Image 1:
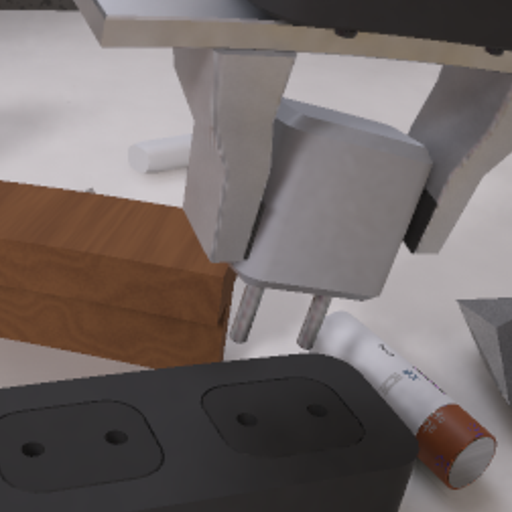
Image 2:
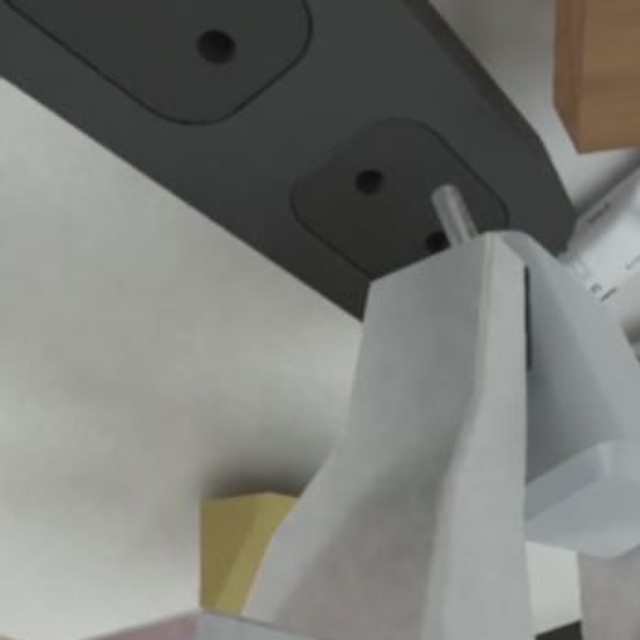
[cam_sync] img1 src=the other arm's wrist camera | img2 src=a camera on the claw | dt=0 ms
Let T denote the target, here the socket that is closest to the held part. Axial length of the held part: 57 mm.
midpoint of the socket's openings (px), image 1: (283, 414)
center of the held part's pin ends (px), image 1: (271, 343)
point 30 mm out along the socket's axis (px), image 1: (305, 305)
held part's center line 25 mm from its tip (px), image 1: (305, 250)
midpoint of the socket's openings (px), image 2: (406, 213)
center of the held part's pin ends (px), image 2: (476, 219)
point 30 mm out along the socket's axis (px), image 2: (435, 329)
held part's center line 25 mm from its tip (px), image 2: (528, 335)
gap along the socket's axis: 13 mm
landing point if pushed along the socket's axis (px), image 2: (461, 176)
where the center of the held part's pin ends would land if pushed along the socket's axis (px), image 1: (263, 385)
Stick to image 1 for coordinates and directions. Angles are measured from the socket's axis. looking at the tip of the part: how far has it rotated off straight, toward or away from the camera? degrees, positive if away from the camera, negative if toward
-6°
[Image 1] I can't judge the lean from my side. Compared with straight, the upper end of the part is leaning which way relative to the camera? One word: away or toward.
away
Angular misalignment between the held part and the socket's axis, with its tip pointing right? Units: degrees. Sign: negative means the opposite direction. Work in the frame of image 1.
-9
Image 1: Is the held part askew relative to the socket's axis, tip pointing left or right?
left
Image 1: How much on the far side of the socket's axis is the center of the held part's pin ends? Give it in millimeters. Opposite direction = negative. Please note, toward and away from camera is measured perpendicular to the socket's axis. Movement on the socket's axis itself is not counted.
11
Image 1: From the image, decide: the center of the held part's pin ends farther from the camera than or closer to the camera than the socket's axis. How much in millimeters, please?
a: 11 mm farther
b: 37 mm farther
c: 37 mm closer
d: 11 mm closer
a
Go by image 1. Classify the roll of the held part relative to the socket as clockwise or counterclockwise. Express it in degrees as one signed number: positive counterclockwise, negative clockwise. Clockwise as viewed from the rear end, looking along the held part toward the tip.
0
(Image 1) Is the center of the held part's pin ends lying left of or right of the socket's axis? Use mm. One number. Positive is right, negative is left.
-6
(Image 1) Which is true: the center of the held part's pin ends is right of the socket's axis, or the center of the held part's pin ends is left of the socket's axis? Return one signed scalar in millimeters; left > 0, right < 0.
6
